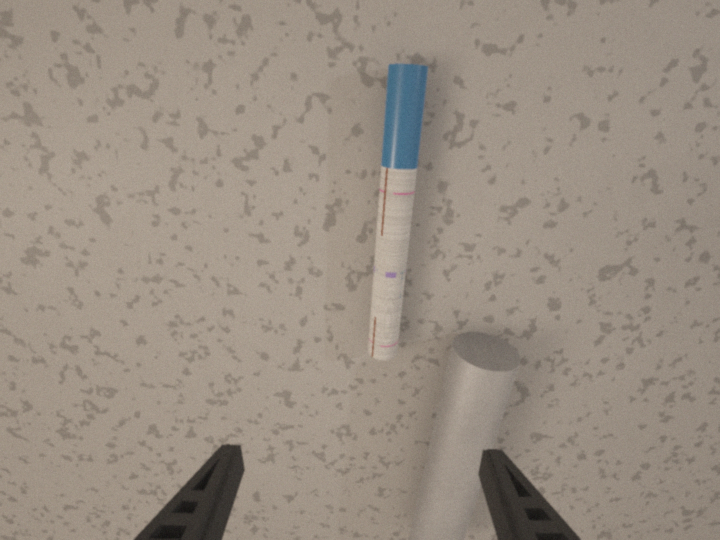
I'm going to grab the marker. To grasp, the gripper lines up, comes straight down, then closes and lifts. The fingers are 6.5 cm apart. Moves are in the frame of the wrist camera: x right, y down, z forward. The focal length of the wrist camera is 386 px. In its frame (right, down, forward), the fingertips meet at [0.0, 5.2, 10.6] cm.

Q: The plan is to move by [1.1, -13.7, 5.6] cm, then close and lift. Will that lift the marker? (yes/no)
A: yes

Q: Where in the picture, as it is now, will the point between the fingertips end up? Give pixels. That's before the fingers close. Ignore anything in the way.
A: [386, 68]

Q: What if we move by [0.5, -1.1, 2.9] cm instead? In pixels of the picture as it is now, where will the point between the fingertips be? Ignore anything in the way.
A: [373, 387]

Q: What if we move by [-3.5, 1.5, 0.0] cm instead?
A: [232, 513]

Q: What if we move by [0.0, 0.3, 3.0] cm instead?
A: [361, 426]
